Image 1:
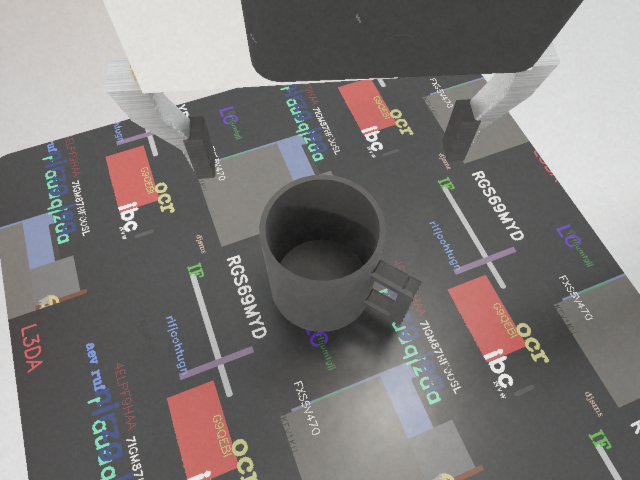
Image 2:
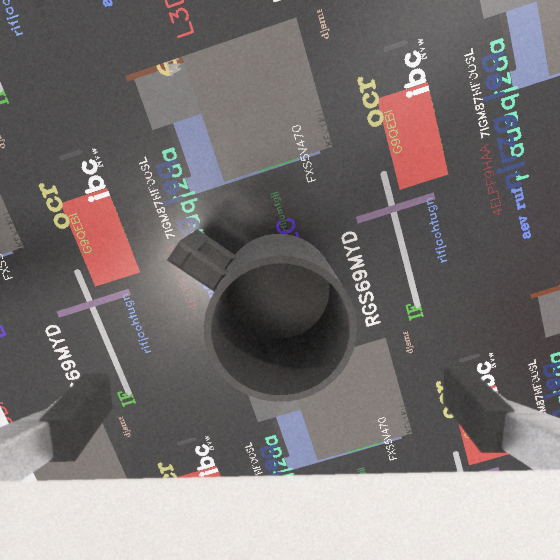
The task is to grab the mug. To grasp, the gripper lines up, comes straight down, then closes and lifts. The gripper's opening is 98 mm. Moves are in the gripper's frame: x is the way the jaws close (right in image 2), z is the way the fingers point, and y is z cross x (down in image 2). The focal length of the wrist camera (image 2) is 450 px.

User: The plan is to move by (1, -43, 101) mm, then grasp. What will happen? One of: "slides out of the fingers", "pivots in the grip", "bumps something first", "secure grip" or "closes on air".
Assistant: closes on air

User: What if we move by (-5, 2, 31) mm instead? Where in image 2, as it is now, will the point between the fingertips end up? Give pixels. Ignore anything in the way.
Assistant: (263, 354)

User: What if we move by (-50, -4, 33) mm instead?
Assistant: (139, 339)

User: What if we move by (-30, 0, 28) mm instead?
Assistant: (191, 354)

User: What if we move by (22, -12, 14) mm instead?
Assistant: (344, 332)

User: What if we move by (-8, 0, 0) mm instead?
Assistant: (250, 388)

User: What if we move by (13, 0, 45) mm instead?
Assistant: (311, 335)

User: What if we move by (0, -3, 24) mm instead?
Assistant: (277, 348)

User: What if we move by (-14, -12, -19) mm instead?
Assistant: (220, 378)
